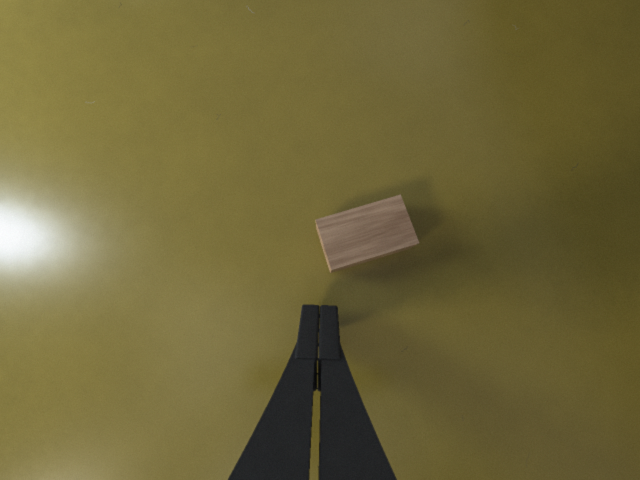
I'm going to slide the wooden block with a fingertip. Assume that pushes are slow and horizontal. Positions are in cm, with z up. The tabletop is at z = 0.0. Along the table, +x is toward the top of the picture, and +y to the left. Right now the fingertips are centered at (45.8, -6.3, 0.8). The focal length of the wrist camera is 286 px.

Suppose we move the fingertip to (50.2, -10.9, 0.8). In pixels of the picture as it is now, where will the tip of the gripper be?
(400, 240)

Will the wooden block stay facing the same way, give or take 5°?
No
